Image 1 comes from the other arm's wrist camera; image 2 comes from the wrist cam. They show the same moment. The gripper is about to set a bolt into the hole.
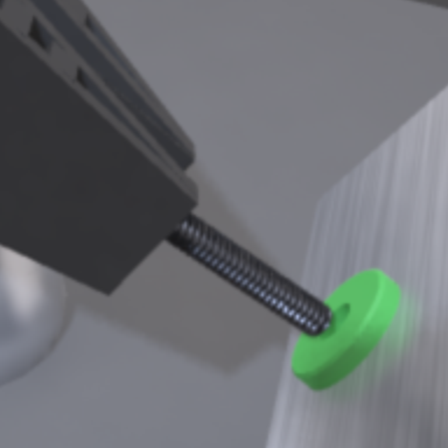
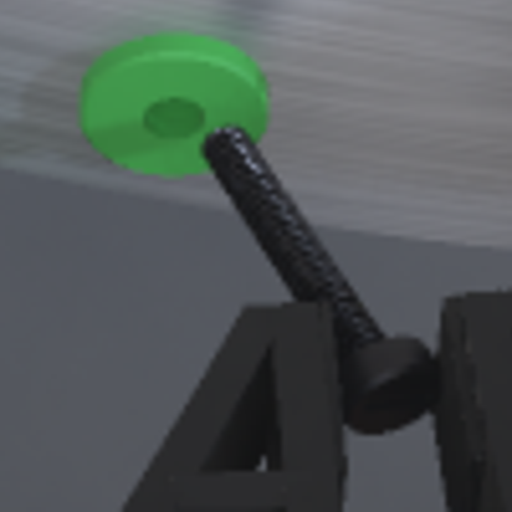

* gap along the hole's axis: 3 mm
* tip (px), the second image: x=223, y=141
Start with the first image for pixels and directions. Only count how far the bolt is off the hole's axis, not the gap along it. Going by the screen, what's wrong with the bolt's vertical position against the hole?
It's low
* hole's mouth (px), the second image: x=174, y=118
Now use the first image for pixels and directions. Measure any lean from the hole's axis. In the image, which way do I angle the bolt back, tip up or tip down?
Tip down
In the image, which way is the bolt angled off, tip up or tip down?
Tip up
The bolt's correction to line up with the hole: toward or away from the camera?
Away
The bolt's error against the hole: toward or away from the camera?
Toward
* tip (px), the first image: x=319, y=321
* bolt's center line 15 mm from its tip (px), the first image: x=223, y=256
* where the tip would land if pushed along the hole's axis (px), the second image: x=222, y=119
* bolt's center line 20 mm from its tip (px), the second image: x=333, y=308
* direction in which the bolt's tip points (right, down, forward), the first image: [0.71, 0.48, 0.52]
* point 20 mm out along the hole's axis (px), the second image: x=176, y=301
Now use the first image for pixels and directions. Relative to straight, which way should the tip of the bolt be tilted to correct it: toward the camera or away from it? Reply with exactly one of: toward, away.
toward
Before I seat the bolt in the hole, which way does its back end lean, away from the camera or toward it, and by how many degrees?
Toward the camera, by 20 degrees.
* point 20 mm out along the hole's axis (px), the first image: x=195, y=207
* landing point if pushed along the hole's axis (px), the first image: x=337, y=336
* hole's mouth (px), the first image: x=335, y=321
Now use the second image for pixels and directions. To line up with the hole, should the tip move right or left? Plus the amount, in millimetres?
left, 4 mm
